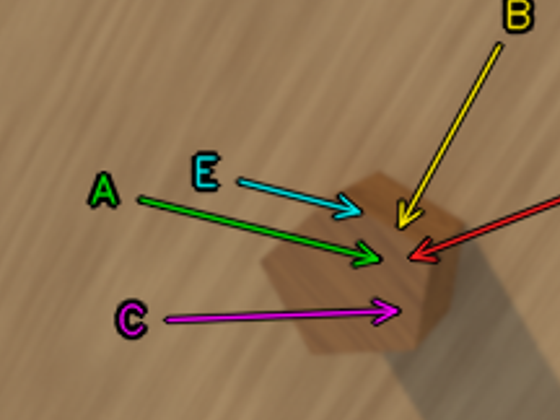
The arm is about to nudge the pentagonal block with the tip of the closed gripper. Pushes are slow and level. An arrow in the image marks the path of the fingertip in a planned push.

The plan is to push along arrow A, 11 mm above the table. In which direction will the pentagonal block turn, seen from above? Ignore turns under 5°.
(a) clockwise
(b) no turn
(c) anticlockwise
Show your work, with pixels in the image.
The push goes from (140, 199) to (377, 259).
In the image, it goes mostly right.
The center of mass is at (372, 266). Projected to the push's height, it's at (380, 260).
The push's line passes through the center of mass.
Pushing right, through the center of mass, slides it with almost no turn.
Answer: b
